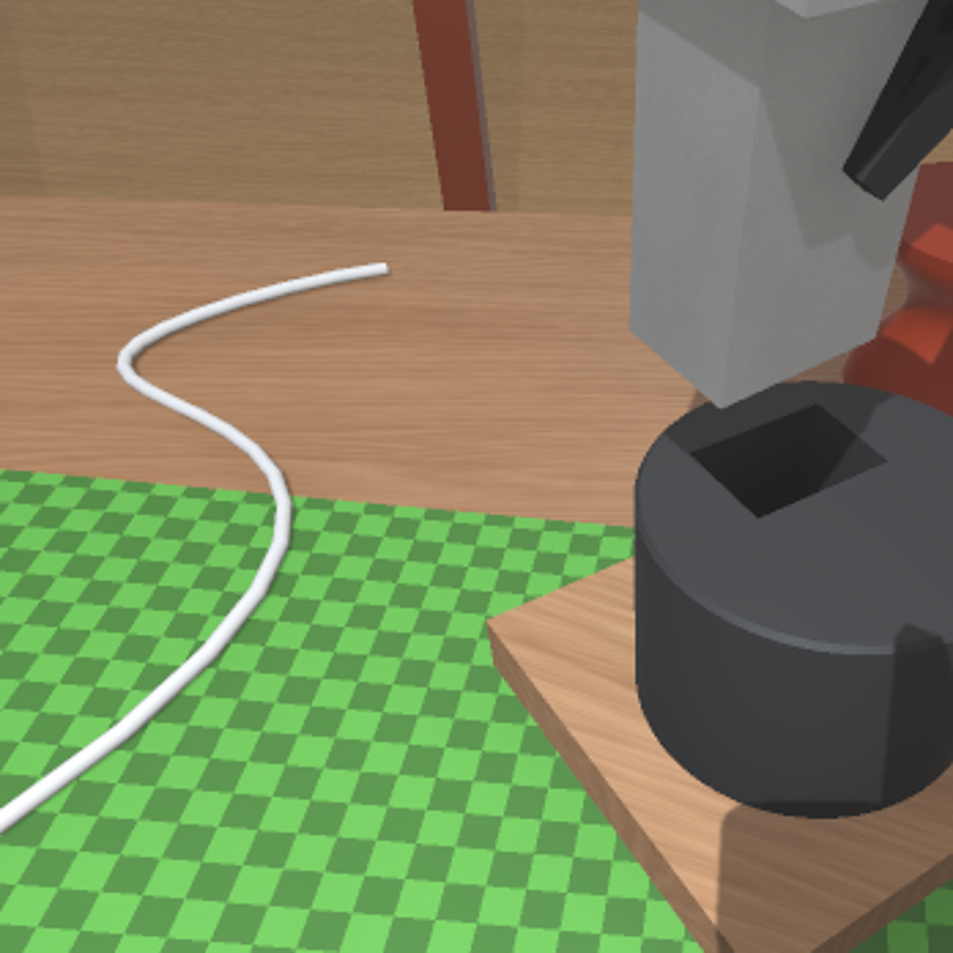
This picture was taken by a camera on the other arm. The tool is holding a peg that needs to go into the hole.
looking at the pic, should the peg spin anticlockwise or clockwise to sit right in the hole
clockwise

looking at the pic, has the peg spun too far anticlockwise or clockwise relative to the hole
anticlockwise

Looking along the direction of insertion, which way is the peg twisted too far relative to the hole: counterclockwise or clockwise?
counterclockwise

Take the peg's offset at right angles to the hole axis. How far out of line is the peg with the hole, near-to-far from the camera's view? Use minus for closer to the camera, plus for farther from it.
-19.5 mm

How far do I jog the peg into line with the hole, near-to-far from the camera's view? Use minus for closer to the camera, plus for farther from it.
+19.5 mm

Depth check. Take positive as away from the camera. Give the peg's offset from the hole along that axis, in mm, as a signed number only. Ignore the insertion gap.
-19.5

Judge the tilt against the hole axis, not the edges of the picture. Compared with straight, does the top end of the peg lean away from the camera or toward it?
toward

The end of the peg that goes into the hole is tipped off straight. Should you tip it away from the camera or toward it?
toward

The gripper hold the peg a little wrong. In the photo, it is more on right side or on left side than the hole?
Left side

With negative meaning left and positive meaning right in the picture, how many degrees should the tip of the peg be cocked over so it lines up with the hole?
2.5°

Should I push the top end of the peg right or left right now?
Left

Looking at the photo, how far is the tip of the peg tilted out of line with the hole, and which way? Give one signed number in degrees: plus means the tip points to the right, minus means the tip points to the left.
-2.5°
